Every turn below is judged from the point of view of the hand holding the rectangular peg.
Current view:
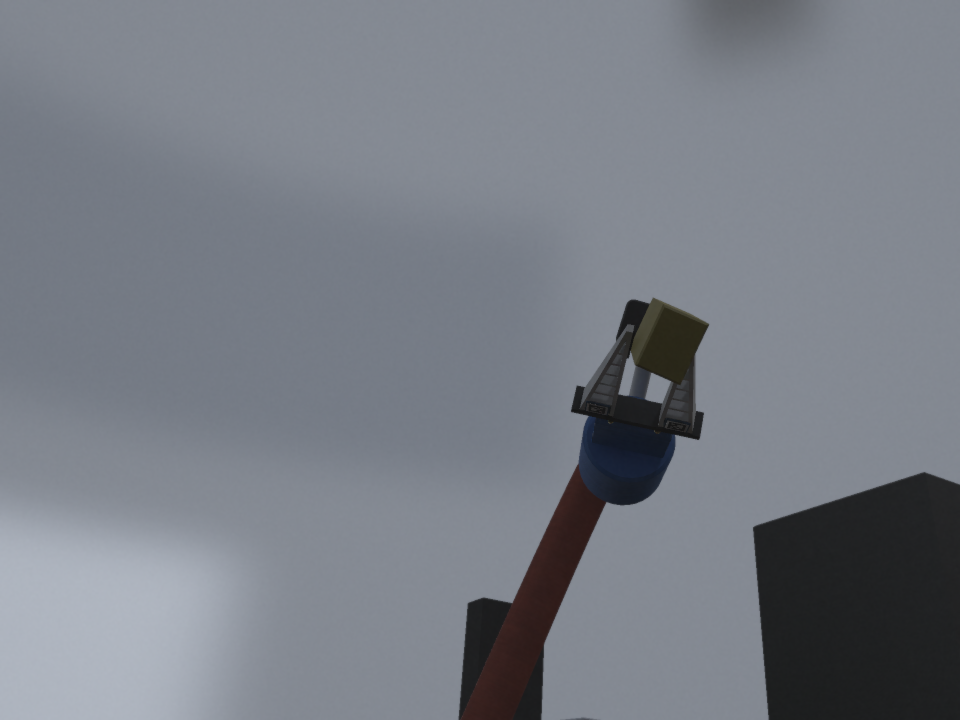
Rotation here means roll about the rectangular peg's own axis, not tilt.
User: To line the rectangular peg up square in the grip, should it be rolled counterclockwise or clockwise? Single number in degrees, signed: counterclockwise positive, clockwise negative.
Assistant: -13
